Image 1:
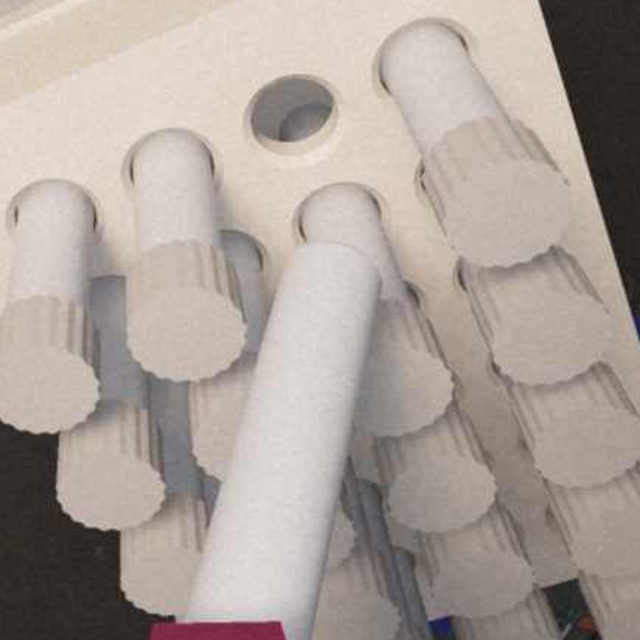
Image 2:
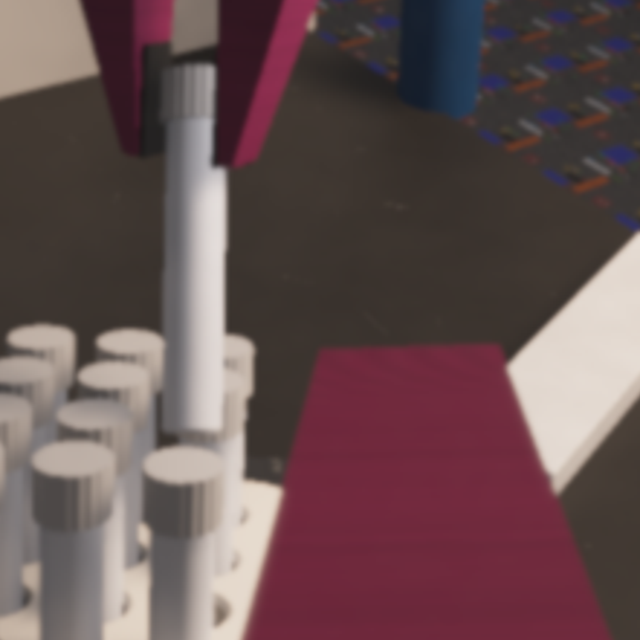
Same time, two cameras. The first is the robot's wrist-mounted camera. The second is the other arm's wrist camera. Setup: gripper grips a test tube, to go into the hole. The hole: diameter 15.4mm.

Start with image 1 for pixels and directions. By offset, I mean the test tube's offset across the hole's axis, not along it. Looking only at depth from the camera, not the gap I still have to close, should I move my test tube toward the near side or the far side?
Toward the near side.
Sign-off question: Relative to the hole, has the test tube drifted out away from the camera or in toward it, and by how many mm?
Out away from the camera, 1.5 mm
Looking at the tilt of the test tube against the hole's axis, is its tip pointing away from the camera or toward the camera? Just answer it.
toward
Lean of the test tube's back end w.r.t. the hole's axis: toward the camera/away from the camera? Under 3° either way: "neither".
away
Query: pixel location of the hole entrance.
(295, 122)
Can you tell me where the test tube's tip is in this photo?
(333, 272)
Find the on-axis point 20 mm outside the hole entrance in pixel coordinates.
(312, 180)
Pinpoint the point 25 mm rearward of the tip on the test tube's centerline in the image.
(299, 410)
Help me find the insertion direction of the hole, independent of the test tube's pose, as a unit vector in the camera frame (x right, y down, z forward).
[0.00, -0.53, 0.85]
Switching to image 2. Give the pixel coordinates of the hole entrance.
(192, 609)
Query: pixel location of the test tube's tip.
(191, 431)
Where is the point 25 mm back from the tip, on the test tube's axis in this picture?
(193, 320)
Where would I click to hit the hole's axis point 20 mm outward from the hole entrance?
(194, 529)
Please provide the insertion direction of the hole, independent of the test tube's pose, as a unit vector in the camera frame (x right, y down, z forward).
[-0.03, 0.99, 0.15]
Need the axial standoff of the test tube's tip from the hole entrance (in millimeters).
43.2 mm
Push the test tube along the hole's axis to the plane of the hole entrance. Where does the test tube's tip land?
(187, 607)
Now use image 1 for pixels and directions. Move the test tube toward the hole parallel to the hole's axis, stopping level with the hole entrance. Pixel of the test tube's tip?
(292, 131)
